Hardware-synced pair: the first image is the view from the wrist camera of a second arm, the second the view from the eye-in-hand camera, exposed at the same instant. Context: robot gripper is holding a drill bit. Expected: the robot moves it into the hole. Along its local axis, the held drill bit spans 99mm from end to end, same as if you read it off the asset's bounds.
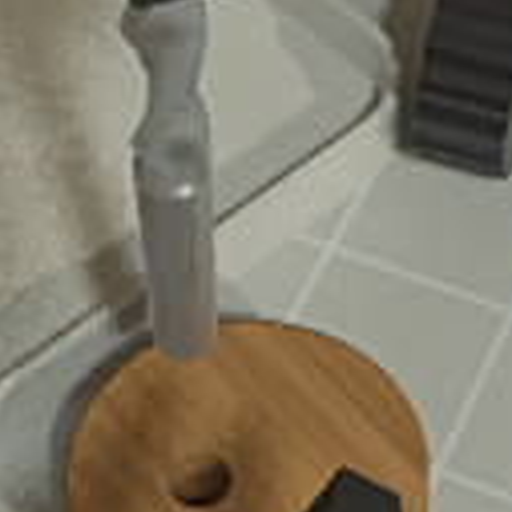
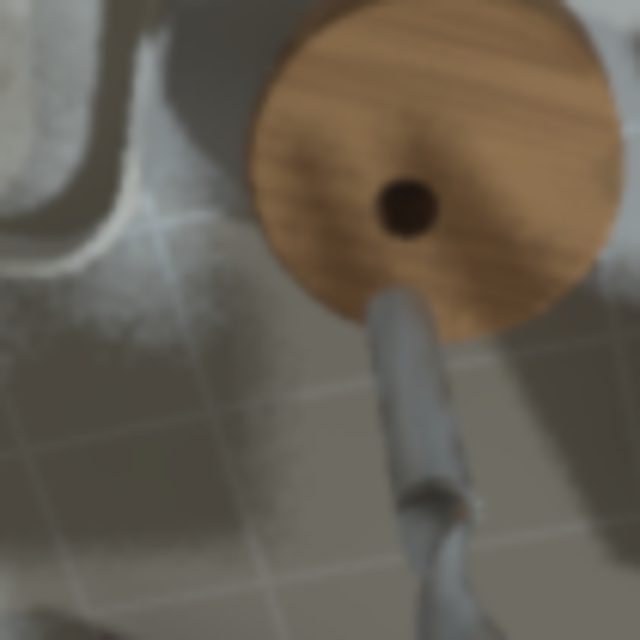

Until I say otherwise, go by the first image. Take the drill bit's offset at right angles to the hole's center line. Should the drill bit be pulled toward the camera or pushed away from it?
pushed

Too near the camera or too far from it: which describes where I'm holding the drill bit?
Too near the camera.

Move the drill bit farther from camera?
Yes

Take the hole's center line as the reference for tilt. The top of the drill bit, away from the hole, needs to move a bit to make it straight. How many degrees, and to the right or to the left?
1.5° to the left

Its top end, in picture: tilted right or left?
right

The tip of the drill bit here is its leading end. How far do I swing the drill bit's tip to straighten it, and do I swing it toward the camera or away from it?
9.5°, toward the camera

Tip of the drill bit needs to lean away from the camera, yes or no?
No

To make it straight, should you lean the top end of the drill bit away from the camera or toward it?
away
